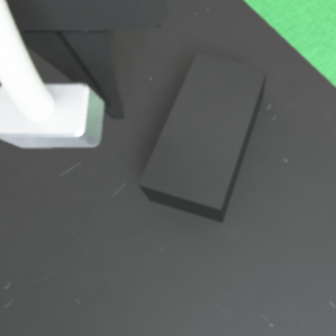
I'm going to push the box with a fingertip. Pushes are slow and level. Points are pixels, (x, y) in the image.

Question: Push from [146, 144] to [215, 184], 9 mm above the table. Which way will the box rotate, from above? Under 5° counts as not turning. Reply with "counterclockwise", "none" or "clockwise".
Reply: counterclockwise

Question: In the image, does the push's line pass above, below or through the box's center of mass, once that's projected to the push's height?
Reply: Below it

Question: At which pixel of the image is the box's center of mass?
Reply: [209, 134]

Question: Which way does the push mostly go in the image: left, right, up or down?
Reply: right
